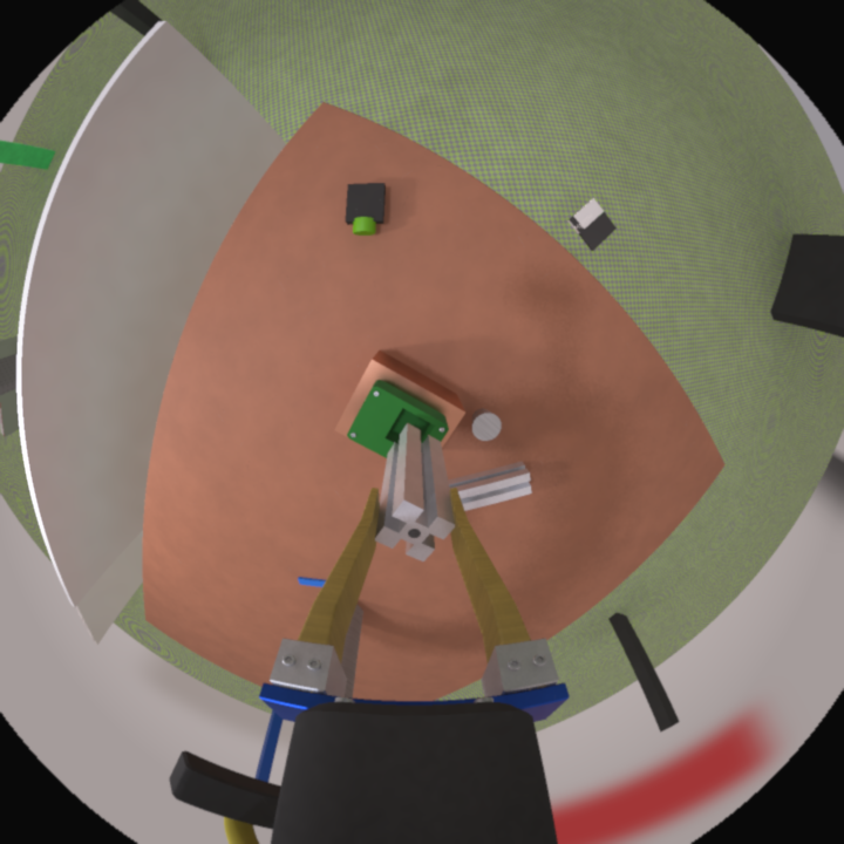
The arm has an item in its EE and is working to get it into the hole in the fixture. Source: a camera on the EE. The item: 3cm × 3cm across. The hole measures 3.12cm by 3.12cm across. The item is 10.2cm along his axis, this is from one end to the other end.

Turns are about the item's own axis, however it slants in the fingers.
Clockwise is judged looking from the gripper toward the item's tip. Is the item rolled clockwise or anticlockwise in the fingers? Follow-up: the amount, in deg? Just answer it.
32° clockwise
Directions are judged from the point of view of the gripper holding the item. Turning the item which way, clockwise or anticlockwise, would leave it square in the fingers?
Anticlockwise
